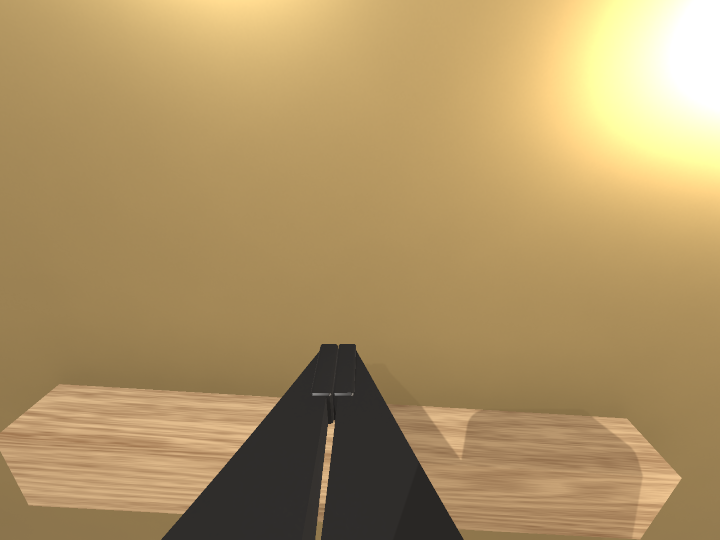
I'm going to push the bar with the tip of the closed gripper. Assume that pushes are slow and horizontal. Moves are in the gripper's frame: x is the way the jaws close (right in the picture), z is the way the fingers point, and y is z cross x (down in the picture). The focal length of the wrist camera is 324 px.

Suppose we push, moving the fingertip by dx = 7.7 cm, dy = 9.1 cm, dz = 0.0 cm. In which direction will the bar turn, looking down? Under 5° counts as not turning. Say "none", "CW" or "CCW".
CW

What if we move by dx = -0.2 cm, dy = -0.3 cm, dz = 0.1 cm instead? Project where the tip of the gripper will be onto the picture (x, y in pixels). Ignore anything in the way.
(333, 347)
